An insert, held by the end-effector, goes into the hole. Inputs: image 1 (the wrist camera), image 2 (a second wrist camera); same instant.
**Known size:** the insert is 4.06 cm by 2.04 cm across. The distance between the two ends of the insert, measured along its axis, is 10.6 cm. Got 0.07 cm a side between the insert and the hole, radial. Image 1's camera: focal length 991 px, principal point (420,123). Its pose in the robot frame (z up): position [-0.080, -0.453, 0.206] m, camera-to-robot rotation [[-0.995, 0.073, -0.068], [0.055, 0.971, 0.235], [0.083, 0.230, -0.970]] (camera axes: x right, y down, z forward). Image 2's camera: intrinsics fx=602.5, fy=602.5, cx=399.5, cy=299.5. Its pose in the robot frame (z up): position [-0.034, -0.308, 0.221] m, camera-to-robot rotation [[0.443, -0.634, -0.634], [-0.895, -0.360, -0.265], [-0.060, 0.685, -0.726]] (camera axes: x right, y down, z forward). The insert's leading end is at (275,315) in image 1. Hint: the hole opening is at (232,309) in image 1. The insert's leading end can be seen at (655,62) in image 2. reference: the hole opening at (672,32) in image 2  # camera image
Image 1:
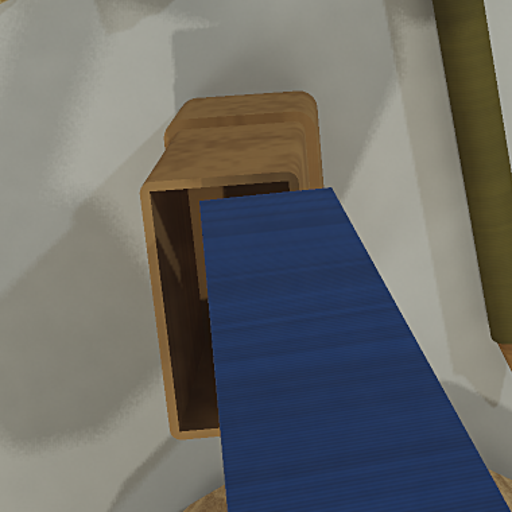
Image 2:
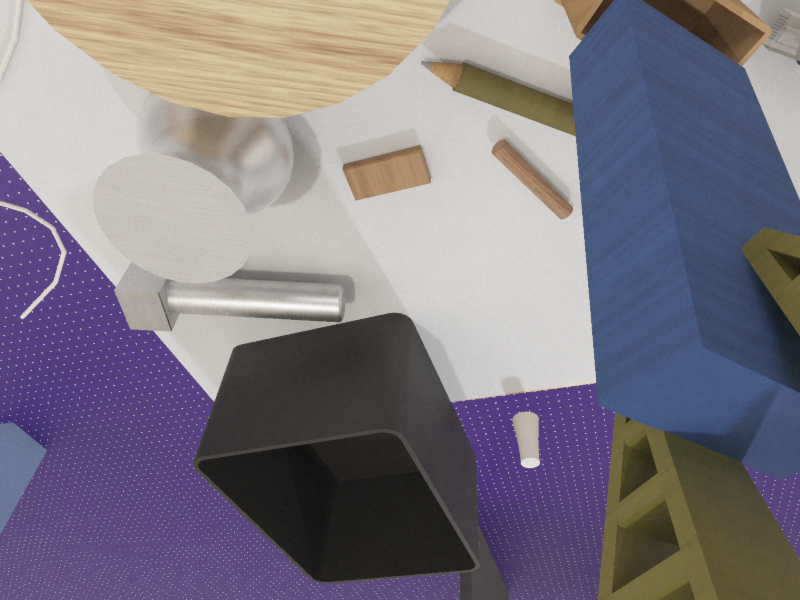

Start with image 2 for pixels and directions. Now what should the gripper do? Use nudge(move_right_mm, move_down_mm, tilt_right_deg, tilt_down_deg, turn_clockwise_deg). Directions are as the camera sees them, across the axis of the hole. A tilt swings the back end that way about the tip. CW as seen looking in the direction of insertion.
nudge(3.3, -6.3, 4, -8, -1)
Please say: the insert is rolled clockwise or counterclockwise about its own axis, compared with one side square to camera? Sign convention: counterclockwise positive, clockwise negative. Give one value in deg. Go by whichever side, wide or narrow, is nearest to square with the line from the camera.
+34
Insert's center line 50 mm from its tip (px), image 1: (320,494)
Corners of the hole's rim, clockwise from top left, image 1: (149,191), (288,180), (310,419), (179,431)
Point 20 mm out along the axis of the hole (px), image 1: (218,367)
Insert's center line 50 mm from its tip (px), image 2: (687,186)
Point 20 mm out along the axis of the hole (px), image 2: (694,63)
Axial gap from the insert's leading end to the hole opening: 3.5 mm
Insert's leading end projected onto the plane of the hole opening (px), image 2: (652,56)
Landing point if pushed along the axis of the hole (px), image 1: (276,306)
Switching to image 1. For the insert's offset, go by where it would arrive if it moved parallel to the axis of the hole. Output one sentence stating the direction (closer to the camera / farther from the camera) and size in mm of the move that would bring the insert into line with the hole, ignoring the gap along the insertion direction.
Move it 1.8 mm farther from the camera.
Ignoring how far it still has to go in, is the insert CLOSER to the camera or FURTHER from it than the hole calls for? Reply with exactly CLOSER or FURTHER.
CLOSER
